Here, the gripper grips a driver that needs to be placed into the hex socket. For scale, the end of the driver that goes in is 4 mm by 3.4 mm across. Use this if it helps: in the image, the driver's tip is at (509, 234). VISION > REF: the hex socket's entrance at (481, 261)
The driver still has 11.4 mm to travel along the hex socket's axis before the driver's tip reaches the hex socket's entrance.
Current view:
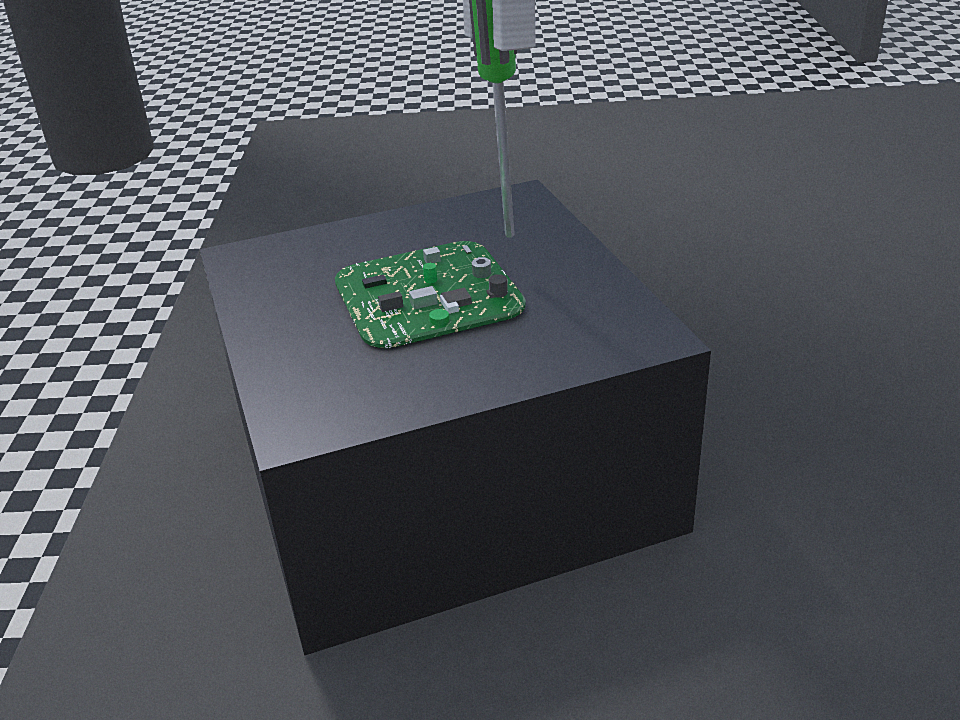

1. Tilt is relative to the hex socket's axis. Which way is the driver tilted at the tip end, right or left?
Right

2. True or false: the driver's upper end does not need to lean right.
false

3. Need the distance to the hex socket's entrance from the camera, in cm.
41.5 cm

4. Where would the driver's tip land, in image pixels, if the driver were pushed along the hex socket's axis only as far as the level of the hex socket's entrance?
(510, 259)

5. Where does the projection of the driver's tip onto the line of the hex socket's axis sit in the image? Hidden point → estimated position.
(479, 237)

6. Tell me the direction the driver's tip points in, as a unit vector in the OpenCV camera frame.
[0.08, 0.60, 0.80]

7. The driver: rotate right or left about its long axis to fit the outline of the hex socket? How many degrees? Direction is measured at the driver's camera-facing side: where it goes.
Unclear from this view: somewhere between 35° left and 14° right. I'd look again from closer, or from another side.

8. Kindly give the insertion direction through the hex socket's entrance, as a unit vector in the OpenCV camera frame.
[0.05, 0.82, 0.57]

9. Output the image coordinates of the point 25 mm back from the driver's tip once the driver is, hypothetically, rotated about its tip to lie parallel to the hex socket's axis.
(507, 179)

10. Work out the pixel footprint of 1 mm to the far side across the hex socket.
1.2

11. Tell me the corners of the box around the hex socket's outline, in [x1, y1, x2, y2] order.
[475, 259, 486, 264]

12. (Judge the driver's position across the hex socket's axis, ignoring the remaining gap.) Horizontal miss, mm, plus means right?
12.5 mm

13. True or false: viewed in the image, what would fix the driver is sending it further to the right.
False

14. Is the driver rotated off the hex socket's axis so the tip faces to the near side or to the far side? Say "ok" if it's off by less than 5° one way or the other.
far side

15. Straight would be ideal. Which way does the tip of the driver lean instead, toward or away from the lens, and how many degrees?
Away from the lens, 18°
